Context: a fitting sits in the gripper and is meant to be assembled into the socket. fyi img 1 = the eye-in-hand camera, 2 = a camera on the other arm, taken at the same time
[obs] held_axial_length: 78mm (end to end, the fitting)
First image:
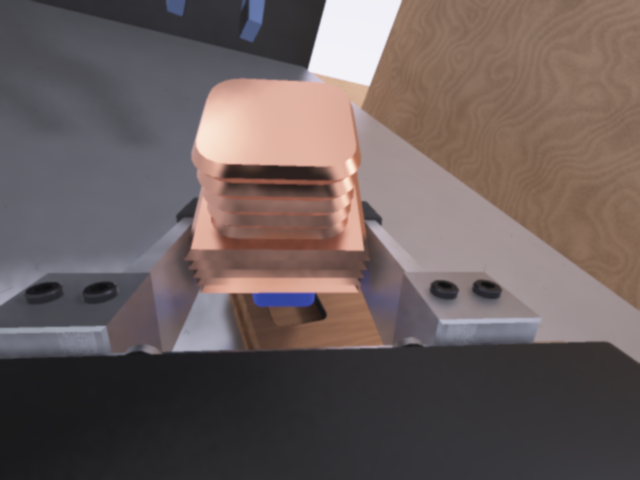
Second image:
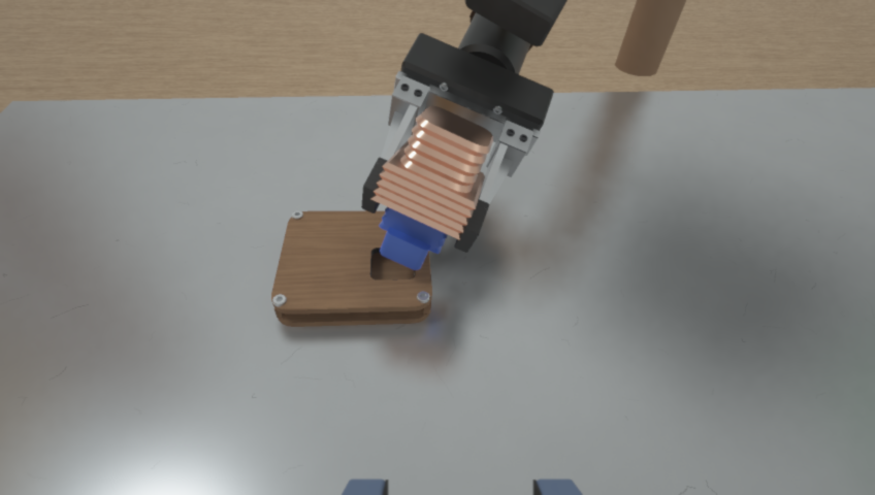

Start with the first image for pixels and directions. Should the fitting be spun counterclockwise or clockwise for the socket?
Counterclockwise
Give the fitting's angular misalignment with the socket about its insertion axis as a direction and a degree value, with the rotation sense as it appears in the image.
clockwise 19.4 deg
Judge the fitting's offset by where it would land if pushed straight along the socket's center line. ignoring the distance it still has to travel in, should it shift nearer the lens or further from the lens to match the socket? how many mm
further from the lens, 2 mm
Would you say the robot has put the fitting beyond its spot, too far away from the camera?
No
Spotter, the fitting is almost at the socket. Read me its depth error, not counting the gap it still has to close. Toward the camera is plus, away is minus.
+2 mm
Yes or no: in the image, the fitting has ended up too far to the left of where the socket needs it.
Yes
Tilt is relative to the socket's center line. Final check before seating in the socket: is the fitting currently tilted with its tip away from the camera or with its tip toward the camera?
It is tilted with its tip 19.8° away from the camera.
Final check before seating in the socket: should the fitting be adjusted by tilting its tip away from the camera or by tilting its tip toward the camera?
It should be adjusted by tilting its tip 19.8° toward the camera.
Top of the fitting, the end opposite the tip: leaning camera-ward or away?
Camera-ward
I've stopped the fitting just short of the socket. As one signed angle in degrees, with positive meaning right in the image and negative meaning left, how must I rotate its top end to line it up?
9.4°
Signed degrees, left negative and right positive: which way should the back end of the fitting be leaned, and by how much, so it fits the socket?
+9.4°
